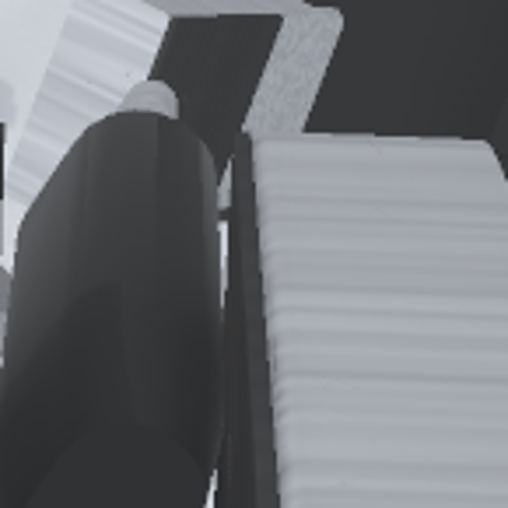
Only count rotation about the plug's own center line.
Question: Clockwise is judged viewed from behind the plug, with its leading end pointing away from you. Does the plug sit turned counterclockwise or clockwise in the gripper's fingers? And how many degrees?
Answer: clockwise, 30°
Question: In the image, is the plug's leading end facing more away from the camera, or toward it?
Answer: away
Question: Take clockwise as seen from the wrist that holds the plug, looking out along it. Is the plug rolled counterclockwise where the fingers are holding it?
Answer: no
